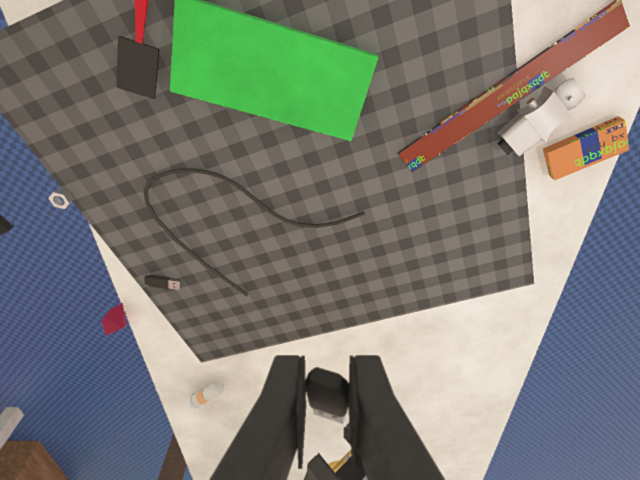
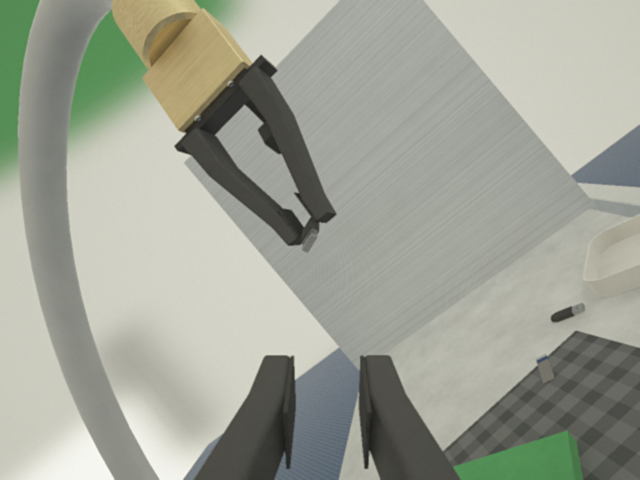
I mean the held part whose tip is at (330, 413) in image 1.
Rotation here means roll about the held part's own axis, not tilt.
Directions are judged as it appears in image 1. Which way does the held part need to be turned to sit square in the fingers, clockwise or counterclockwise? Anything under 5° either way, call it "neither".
Counterclockwise
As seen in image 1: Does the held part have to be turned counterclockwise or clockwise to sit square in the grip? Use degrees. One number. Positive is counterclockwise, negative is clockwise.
18.0
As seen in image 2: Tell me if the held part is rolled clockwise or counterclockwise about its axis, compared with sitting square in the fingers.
Counterclockwise
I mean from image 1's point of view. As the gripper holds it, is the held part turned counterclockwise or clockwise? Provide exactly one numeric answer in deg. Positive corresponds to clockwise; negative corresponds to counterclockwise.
18.0
